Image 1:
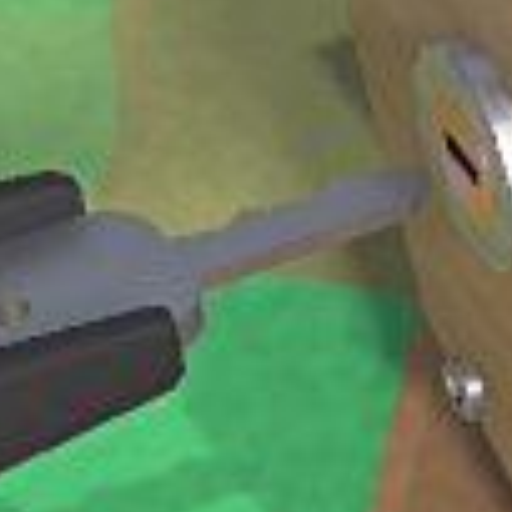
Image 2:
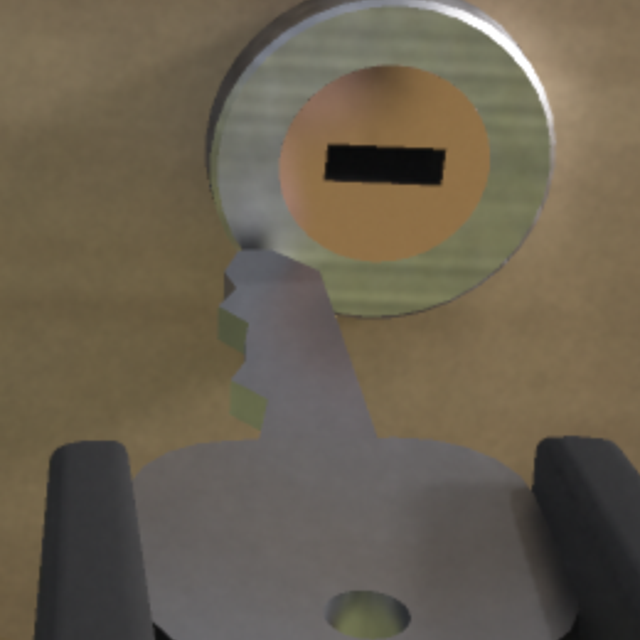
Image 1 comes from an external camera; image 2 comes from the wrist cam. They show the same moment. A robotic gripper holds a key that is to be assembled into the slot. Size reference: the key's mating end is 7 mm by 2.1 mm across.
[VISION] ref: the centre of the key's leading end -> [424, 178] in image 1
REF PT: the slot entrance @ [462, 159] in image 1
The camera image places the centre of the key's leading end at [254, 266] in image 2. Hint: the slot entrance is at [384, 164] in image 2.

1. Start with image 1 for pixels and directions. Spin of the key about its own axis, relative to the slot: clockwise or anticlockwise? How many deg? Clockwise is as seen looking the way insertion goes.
3° anticlockwise
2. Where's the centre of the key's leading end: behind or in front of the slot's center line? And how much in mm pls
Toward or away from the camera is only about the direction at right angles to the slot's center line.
10.0 mm behind
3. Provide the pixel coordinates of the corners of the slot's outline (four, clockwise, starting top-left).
[444, 126], [478, 170], [481, 192], [446, 149]
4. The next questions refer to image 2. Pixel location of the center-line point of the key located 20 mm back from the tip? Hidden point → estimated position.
[301, 425]
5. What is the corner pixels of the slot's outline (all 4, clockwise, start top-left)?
[327, 143], [446, 148], [441, 185], [323, 180]
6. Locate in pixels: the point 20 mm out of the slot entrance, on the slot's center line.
[445, 310]
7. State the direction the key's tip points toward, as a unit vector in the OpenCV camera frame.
[-0.08, -0.34, 0.94]
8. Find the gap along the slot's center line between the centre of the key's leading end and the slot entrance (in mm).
1.0
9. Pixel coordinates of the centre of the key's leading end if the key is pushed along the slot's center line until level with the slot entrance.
[252, 258]
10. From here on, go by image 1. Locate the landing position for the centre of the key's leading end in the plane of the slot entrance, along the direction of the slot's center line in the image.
[435, 174]
